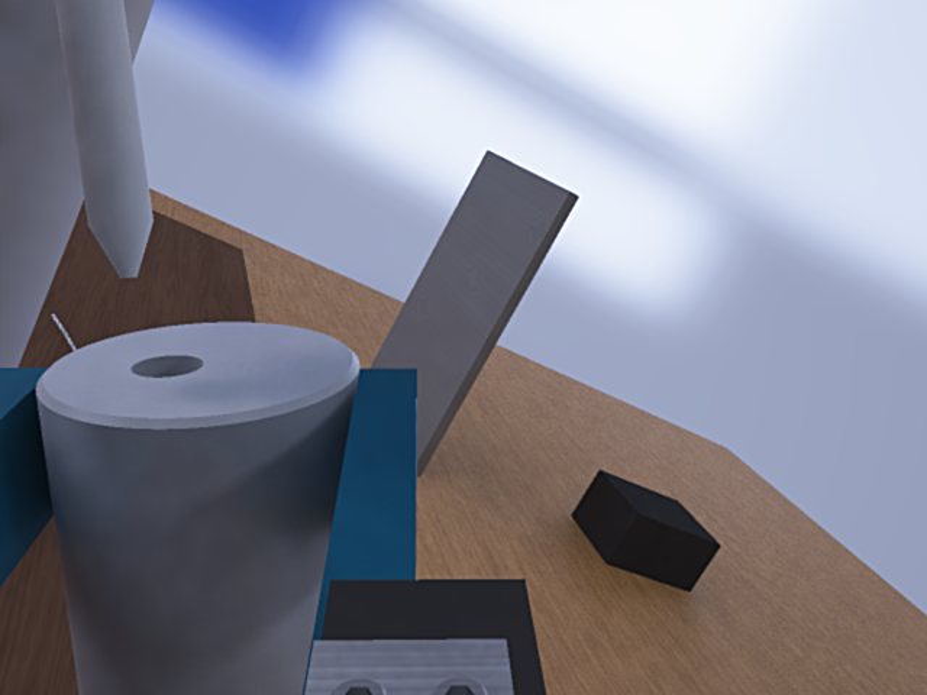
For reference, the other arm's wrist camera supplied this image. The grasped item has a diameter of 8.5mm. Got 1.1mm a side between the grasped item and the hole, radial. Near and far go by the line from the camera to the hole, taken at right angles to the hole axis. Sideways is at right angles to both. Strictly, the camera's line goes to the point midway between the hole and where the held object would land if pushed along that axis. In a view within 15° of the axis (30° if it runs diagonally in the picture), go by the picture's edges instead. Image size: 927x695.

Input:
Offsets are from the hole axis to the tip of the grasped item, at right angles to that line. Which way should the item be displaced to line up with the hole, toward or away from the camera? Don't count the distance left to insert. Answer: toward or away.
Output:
away

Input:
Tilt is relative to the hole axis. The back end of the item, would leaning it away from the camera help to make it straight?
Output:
No

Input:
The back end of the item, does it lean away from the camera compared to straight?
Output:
Yes

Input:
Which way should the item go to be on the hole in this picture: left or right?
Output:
right

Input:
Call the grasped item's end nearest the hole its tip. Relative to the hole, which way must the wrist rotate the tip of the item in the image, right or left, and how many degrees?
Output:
Left, 2 degrees

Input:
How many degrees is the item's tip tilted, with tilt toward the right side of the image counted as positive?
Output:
2°

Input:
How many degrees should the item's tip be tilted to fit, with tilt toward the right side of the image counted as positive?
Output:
-2°
